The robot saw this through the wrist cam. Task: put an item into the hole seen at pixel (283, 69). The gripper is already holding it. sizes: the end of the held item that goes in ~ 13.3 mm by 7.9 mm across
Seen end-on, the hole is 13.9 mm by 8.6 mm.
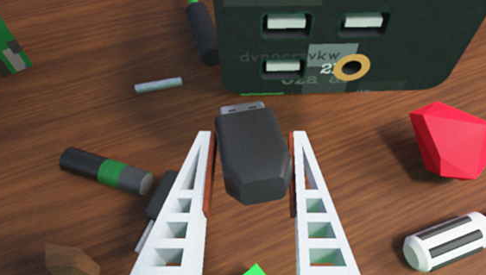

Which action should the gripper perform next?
Tilt the item's tail end 8.7 degrees left and 19.2 degrees away from the camera, pivoting on its leading end. Turn it 2.3 degrees clockwise, as seen from its tail end. Move the item 13.7 mm right. Then slide it straight in.
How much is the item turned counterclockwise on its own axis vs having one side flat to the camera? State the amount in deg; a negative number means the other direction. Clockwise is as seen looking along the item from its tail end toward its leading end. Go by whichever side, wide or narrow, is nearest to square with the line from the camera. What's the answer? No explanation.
-7.1
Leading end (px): (242, 115)
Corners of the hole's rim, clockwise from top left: (261, 60), (306, 59), (303, 78), (261, 79)
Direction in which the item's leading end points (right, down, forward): [-0.21, -0.59, 0.78]
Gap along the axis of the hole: 17.2 mm
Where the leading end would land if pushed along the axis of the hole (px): (240, 73)
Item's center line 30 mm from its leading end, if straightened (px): (245, 208)
